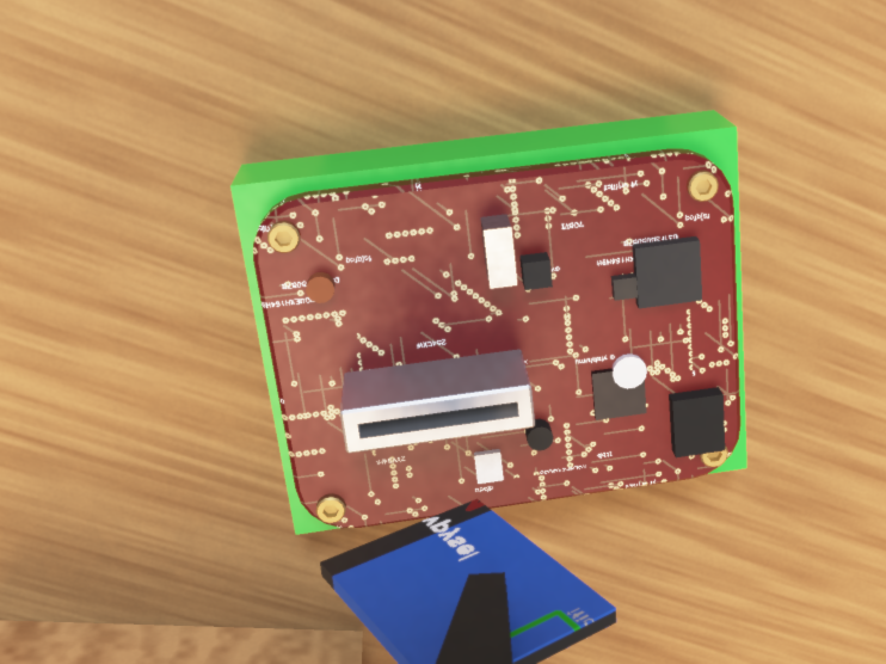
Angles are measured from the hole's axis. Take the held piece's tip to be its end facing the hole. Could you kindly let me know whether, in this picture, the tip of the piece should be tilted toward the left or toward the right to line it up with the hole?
The tip should be tilted toward the right.
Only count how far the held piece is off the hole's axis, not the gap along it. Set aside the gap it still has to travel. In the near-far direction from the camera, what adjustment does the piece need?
Move it nearer the camera.
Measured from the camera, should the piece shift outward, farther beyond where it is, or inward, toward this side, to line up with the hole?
Inward
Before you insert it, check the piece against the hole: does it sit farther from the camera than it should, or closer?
Farther
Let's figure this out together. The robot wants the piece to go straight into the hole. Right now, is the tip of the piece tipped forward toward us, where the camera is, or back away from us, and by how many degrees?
Back away from us, 3 degrees.
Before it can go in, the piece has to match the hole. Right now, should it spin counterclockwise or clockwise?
counterclockwise
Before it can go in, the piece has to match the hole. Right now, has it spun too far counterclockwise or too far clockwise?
clockwise
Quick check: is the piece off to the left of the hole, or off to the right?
It's off to the left.
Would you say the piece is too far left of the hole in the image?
Yes
